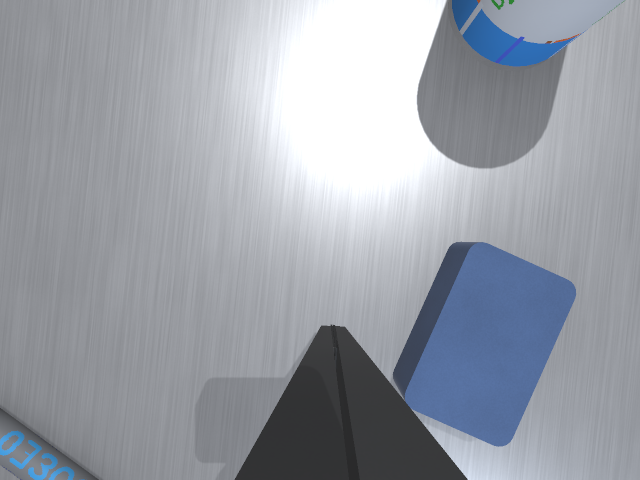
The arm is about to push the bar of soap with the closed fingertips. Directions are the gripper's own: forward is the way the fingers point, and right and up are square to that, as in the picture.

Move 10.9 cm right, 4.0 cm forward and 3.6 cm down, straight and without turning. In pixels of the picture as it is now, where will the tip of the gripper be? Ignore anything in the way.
[503, 365]

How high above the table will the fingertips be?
-3.2 cm

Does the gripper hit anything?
Yes

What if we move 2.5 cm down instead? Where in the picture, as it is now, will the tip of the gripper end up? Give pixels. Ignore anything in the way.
[329, 383]
